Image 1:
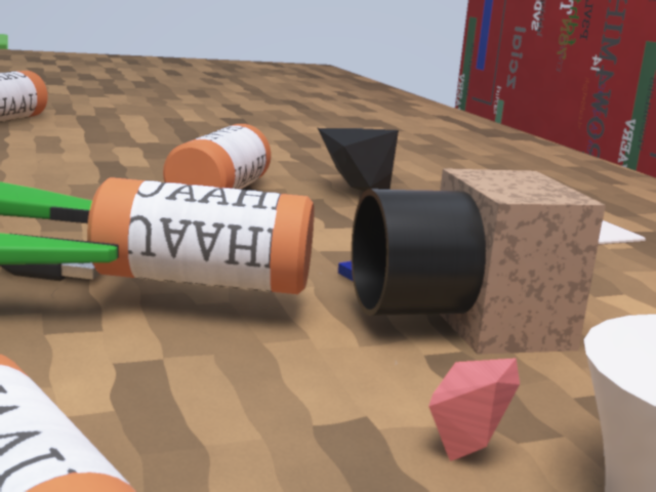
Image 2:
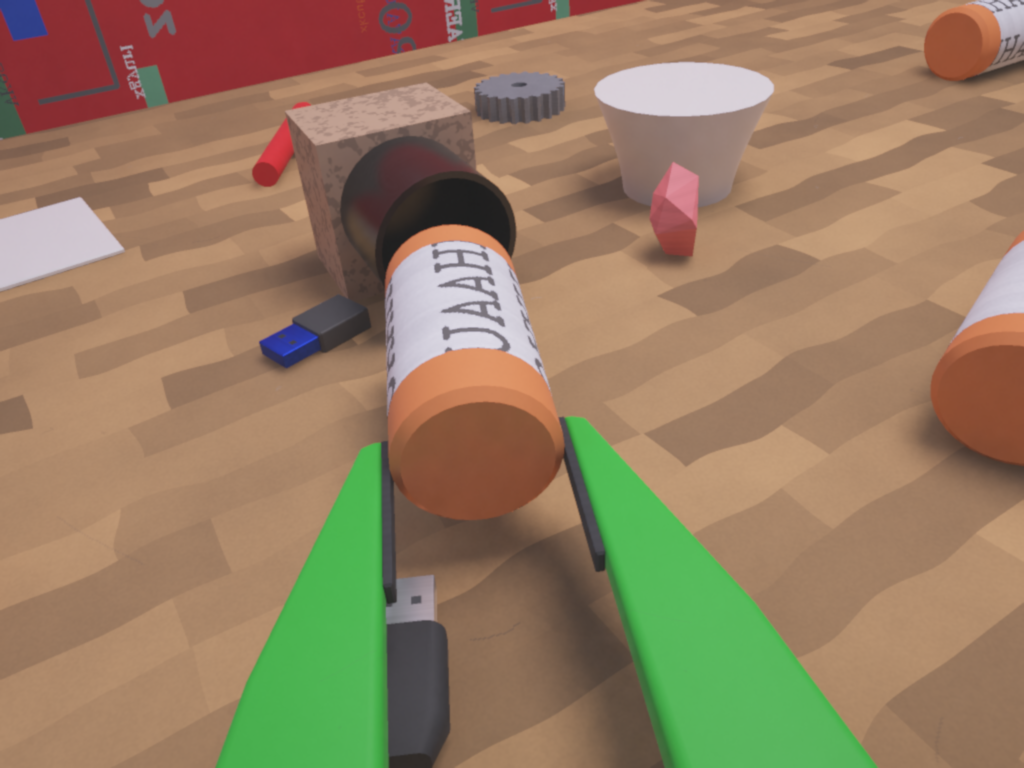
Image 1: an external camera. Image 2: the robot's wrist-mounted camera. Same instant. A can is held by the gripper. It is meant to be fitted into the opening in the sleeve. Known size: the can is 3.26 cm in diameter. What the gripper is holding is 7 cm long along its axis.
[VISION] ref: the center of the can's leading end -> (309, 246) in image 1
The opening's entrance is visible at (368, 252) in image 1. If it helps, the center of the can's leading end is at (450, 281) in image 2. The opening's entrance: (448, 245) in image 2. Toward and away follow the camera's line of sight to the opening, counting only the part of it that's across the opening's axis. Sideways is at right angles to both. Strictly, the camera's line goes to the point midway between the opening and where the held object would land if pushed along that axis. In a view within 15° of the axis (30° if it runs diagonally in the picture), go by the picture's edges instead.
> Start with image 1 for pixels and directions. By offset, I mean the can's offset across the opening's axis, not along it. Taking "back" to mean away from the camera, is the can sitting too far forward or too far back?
too far back
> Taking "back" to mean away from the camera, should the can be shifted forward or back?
forward
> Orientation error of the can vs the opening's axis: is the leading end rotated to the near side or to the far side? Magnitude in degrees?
Near side, 18°
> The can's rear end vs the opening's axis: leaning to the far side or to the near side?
Far side
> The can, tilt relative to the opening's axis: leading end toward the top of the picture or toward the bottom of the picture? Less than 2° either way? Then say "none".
Down
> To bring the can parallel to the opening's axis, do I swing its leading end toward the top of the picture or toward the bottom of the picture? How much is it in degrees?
Up, 6°
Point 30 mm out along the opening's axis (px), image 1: (278, 252)
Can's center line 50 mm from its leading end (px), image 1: (160, 231)
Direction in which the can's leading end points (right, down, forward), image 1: [0.99, 0.10, -0.05]
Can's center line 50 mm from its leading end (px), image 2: (468, 399)
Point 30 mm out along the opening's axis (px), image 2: (495, 292)
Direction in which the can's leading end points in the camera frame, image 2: [-0.14, -0.58, 0.80]
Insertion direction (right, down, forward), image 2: [-0.44, -0.51, 0.74]
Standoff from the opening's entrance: 18.5 mm
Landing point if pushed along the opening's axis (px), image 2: (424, 253)
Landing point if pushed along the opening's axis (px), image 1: (362, 246)
